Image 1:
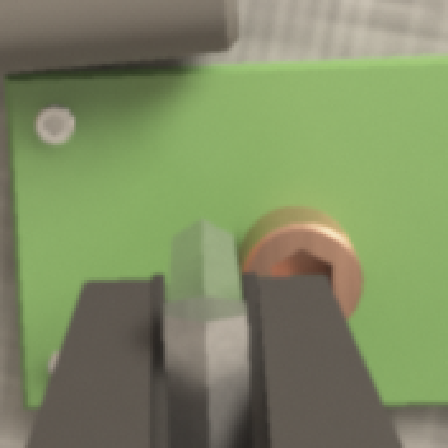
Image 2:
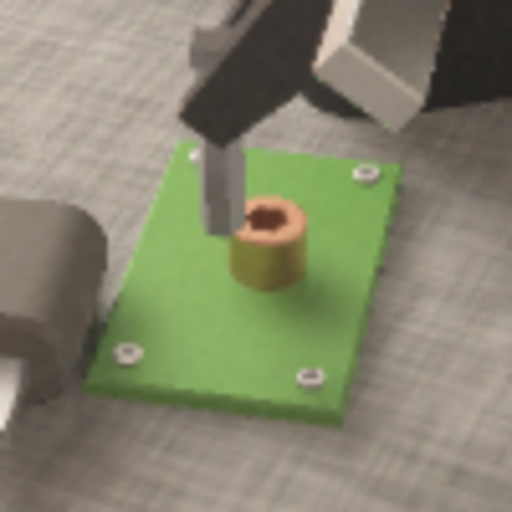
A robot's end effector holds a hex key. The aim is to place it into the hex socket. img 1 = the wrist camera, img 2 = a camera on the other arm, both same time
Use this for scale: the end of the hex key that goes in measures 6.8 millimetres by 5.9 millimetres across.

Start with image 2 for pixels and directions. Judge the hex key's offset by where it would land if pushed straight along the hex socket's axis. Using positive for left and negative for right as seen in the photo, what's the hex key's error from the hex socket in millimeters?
+6.7 mm
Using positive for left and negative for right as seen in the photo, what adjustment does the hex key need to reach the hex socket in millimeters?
-6.7 mm
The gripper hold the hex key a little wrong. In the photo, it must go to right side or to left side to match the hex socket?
Right side
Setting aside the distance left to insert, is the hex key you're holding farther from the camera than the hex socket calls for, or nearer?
Nearer
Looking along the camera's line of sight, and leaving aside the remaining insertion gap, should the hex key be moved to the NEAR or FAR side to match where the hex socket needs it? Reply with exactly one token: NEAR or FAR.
FAR
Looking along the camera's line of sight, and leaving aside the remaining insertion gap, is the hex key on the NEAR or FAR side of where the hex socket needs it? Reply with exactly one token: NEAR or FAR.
NEAR
